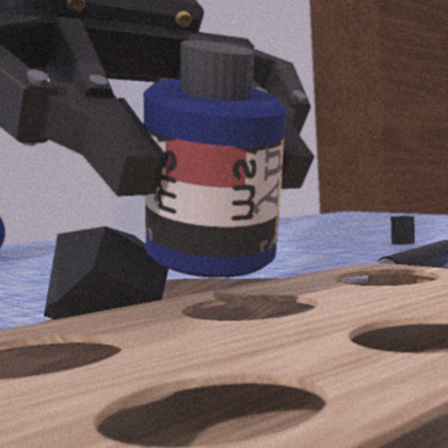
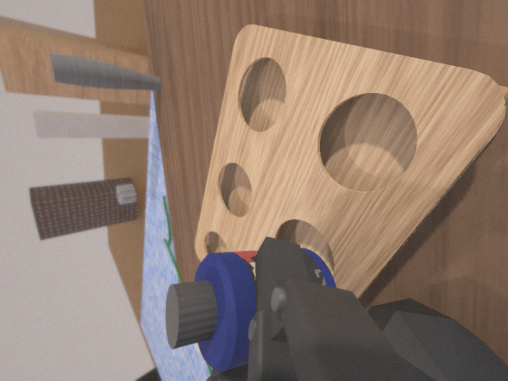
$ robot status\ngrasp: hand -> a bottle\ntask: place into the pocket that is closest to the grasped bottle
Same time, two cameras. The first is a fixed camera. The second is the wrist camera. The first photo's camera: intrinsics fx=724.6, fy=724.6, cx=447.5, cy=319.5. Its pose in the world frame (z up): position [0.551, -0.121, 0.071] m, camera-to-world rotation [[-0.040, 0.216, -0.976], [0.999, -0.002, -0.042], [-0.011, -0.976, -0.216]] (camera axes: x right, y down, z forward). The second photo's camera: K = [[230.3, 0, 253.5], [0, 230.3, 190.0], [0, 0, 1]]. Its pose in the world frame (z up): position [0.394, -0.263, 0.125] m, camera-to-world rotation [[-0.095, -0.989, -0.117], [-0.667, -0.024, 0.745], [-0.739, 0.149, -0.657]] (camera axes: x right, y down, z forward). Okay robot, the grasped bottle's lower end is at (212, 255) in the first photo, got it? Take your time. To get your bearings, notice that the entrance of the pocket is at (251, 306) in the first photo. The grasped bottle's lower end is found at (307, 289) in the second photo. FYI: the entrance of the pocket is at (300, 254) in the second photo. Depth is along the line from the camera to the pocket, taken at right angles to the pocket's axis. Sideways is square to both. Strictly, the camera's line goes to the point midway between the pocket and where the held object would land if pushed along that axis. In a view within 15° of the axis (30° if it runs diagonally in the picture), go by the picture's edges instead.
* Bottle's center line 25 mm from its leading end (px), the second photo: (262, 298)
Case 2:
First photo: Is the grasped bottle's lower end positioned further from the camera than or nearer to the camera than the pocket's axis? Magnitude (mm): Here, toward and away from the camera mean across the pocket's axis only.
13 mm further
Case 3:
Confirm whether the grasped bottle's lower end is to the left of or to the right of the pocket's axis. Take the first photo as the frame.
Left
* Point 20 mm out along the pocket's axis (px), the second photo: (275, 268)
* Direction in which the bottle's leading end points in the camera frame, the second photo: [0.85, 0.08, 0.52]
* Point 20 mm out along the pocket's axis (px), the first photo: (246, 239)
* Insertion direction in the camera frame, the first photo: [0.01, 0.98, 0.22]
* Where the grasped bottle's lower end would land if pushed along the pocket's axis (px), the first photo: (216, 301)
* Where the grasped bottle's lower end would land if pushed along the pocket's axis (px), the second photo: (324, 277)
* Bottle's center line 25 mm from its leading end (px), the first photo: (214, 175)
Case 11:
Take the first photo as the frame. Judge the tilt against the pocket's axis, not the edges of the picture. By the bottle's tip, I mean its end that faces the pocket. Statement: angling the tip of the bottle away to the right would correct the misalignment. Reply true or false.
true
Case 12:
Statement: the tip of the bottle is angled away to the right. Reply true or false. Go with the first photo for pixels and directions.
false
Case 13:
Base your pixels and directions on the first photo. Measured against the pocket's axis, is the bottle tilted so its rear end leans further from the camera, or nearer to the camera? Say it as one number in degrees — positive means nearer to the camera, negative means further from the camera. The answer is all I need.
16
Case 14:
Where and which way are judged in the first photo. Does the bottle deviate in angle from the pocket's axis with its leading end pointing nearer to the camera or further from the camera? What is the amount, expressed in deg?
16° further
